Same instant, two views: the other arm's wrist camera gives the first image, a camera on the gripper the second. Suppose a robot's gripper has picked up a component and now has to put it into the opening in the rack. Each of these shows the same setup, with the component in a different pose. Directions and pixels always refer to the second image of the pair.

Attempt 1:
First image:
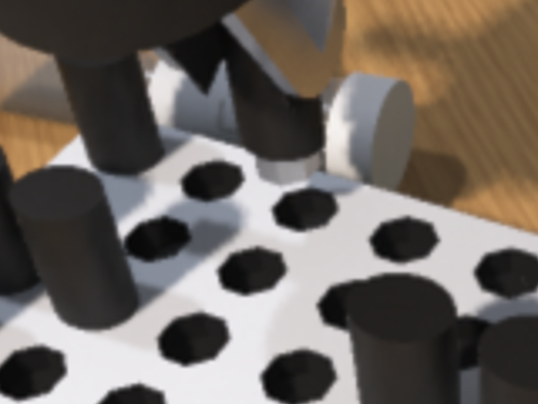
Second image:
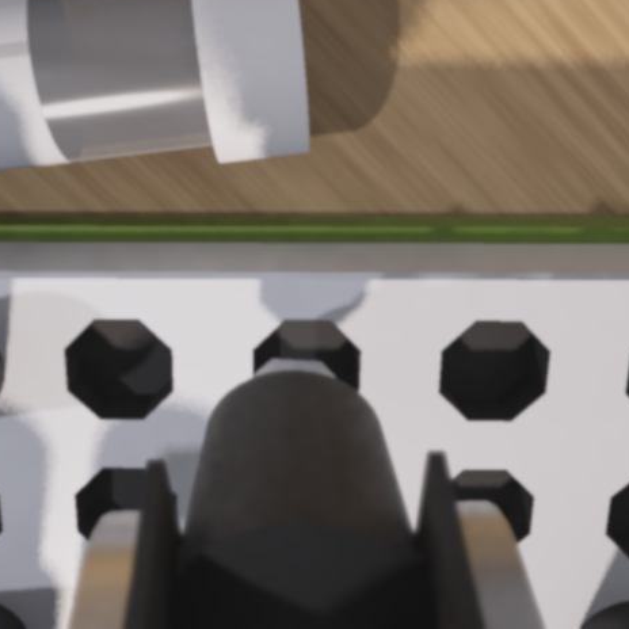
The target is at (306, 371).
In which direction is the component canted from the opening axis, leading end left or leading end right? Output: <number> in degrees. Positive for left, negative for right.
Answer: -1

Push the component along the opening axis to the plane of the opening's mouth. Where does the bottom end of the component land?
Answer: (289, 374)

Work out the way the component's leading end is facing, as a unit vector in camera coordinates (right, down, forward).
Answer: [0.03, -0.23, 0.97]

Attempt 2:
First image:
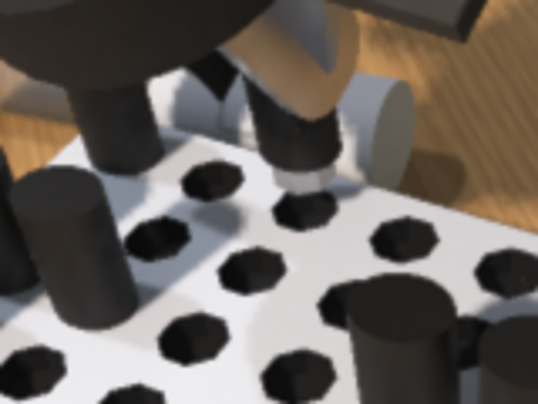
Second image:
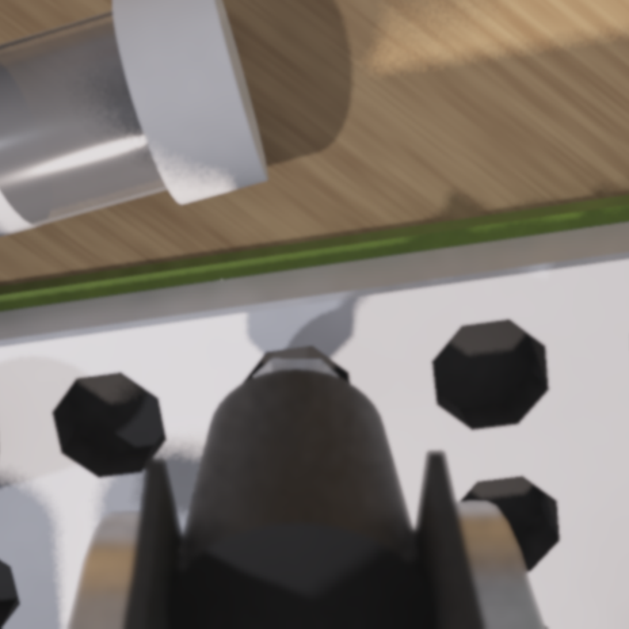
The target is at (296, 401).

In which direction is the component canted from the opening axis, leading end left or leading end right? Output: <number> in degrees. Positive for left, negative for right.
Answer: -1

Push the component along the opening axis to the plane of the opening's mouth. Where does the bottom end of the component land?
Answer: (294, 385)

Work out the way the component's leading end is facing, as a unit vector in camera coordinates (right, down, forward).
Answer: [0.04, -0.24, 0.97]

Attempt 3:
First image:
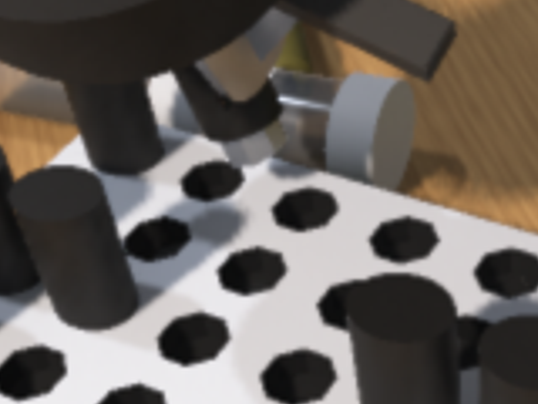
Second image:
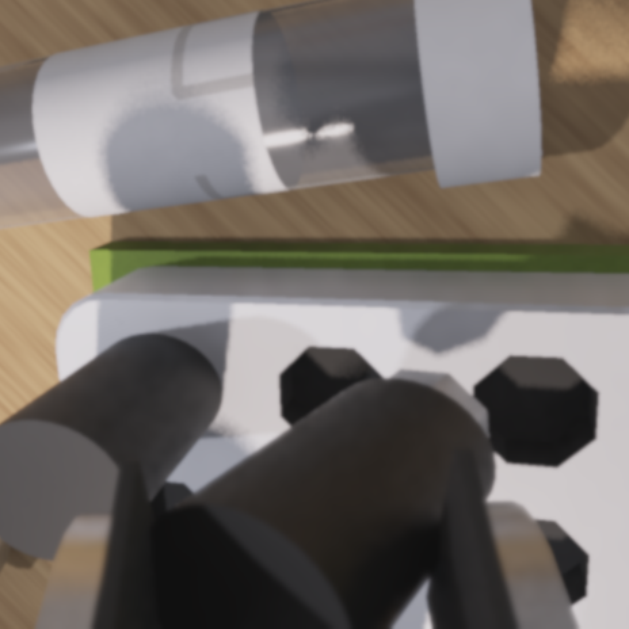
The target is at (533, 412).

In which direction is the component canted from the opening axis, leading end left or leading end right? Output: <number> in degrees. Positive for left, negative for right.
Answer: -19

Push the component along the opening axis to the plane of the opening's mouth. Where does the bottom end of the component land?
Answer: (436, 389)

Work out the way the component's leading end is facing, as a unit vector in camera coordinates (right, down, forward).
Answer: [0.57, -0.21, 0.79]
